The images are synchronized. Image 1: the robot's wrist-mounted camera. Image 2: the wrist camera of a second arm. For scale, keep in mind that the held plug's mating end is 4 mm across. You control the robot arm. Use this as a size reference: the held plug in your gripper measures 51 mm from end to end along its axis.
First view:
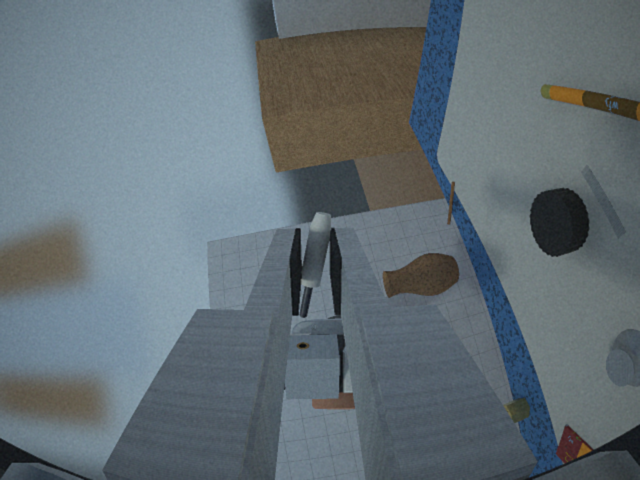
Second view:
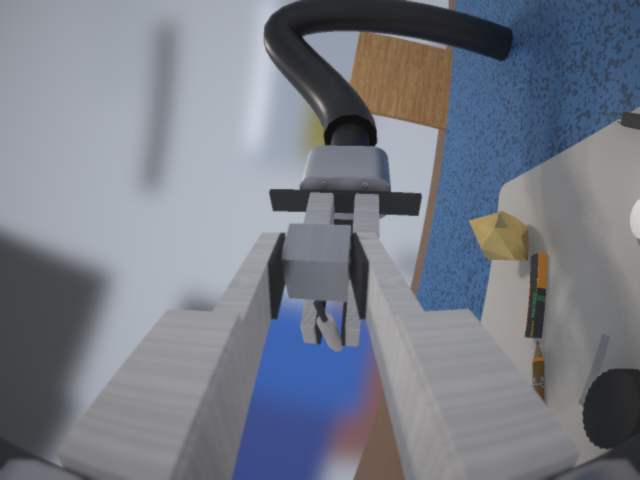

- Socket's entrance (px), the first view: (302, 345)
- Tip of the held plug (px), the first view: (303, 316)
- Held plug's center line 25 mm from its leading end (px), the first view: (312, 269)
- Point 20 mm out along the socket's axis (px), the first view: (301, 312)
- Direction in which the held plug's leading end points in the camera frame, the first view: [-0.19, 0.95, 0.24]
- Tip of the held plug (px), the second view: (316, 301)
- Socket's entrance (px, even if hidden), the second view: (312, 282)
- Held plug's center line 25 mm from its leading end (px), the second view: (327, 326)
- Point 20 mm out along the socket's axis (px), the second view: (315, 305)
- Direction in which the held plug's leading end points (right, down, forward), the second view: [-0.27, -0.72, -0.64]
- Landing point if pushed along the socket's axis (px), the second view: (313, 281)
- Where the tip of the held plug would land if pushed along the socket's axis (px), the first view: (304, 346)
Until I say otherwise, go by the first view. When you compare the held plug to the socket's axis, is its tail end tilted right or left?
Right
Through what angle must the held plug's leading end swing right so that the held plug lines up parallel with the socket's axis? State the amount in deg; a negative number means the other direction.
+12
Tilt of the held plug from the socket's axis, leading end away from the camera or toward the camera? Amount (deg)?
1° toward
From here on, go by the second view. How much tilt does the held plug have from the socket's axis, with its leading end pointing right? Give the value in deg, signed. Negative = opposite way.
-11
